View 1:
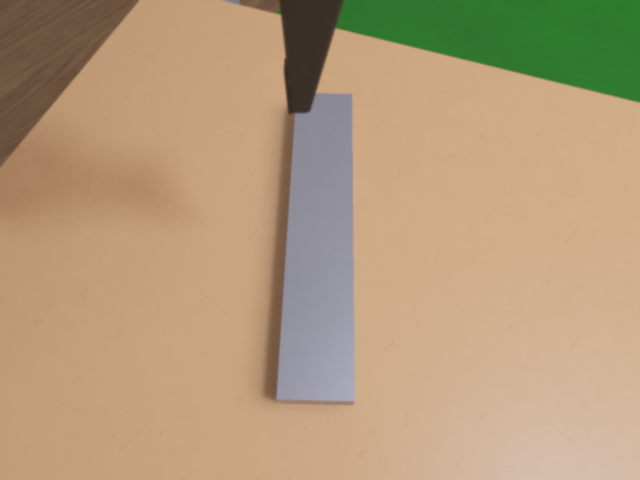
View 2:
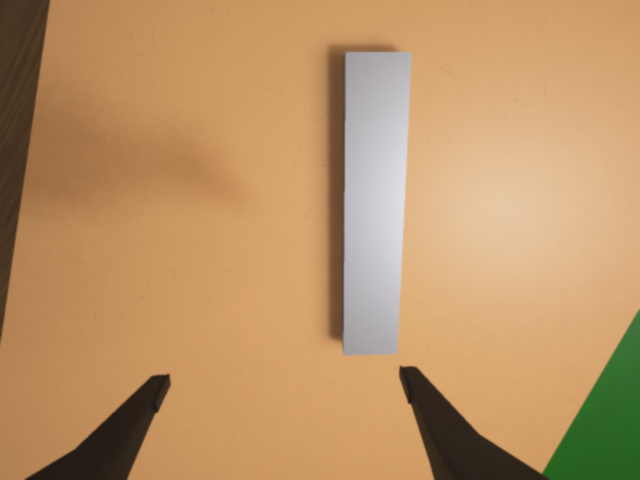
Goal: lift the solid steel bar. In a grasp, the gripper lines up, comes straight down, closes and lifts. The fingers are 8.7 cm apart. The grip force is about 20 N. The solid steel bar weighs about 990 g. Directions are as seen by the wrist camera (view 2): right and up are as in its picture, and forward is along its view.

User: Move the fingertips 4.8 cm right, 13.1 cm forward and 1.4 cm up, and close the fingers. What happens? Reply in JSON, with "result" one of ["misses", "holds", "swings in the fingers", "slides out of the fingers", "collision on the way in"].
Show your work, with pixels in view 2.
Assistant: Open fingertips: [306, 296] and [435, 292]
Their height above the table: 1.0 cm
Way in: clear.
The fingers overlap it by 0.7 cm from their tips.
Width at the pads: 3.6 cm
Once gripped, the pads press on it head-on.
Weight: about 990 g
Center of mass: [372, 215], 5.5 cm horizontally from the middle of where it's gripped
That's more twist than the pads can resist.
Answer: {"result": "swings in the fingers"}
